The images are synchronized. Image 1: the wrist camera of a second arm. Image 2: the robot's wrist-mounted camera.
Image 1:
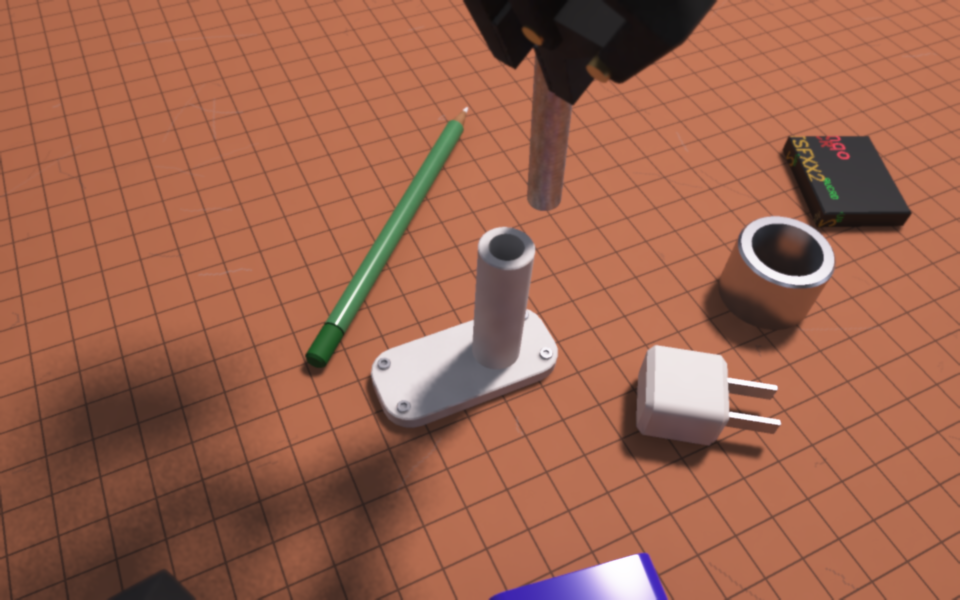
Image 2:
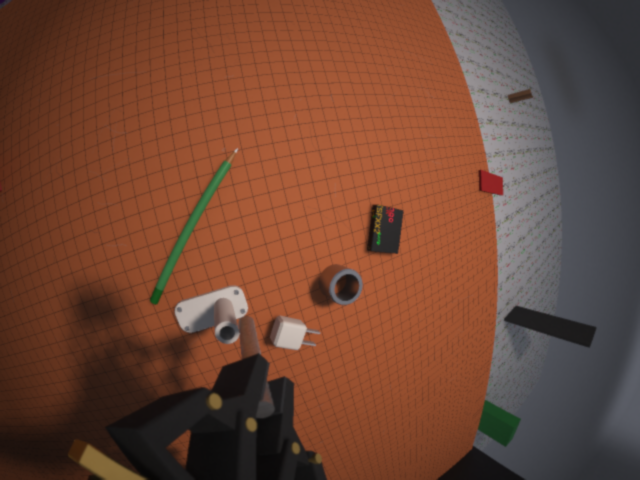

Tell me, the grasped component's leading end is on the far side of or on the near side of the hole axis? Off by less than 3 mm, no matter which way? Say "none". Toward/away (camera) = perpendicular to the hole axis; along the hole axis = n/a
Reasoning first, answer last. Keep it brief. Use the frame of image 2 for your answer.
Image 2: leading end at (246,322), hole at (227,333)
Image 1: leading end at (544,197), hole at (506,247)
Let g be the gap along the axis, d the offset away from image 2's camera, and s the offset to the right in image 2
s ≈ 13.6 mm
In image 2 it looks -5.0 mm out along the axis: 0.43 g + 0.9 d - 0.08 s = -5.0
In image 1 it looks 15.1 mm out along the axis: 0.67 g - 0.68 d + 0.3 s = 15.1
Solving: g = 8.1 mm, d = -8.2 mm
Answer: near side
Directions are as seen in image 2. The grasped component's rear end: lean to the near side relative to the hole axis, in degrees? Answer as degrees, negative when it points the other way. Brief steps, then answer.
Leading end at (246,322)
50 mm back along its center line: (254,374)
If it were straight, that would be at (261,365)
The difference has a component of 7.0 px to the far side
At about 1.81 px/mm, that's 7.0 / 1.81 = 3.9 mm
Its rear end leans asin(3.9 / 50) = 4° that way, so its leading end points to the near side
Answer: -4
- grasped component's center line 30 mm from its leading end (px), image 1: (550,121)
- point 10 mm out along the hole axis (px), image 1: (509,222)
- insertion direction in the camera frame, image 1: [-0.03, 0.61, 0.79]
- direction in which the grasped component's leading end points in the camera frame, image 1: [0.03, 0.53, 0.85]
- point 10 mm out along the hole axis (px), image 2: (228,339)
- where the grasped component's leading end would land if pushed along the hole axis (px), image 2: (244,317)
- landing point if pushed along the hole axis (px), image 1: (541,217)
